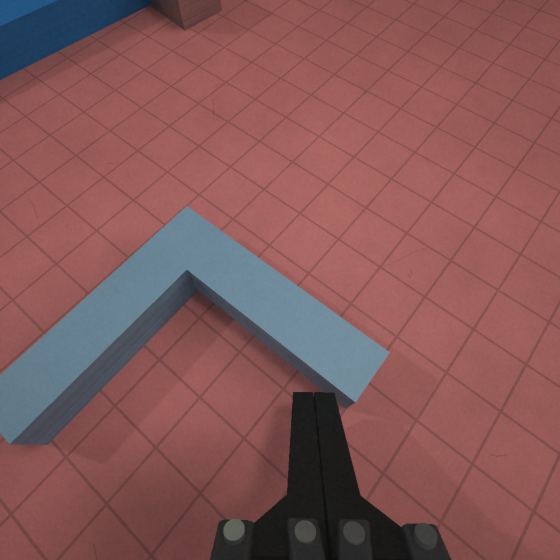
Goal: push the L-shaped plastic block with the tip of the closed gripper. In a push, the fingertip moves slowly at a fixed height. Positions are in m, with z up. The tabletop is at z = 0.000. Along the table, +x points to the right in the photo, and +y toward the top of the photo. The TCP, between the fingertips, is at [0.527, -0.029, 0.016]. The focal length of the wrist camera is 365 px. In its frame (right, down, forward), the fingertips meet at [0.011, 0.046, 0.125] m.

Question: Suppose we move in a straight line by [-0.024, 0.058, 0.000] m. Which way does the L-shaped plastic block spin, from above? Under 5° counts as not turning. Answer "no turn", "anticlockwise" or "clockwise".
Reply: anticlockwise
